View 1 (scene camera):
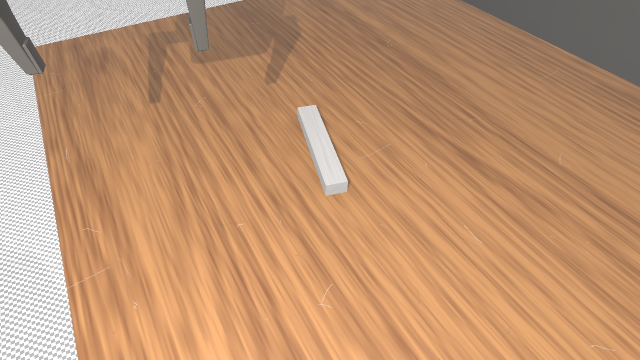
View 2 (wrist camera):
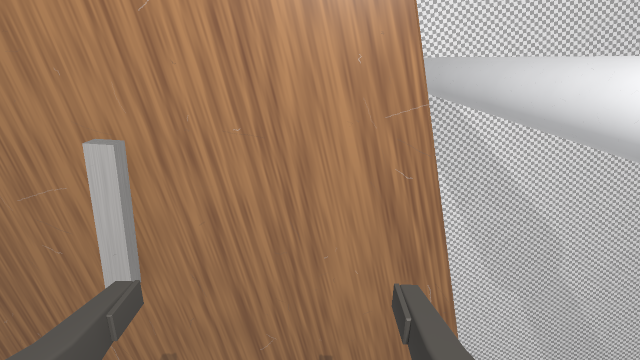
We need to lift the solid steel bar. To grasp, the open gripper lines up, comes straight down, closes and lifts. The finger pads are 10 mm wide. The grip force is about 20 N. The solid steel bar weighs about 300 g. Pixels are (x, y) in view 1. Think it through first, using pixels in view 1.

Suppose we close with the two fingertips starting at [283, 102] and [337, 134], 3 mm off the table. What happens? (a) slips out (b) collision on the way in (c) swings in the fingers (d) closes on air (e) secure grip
Way in: clear.
The fingers overlap it by 12 mm from their tips.
They meet a corner or a slope.
That's too steep for friction to hold.
Answer: a
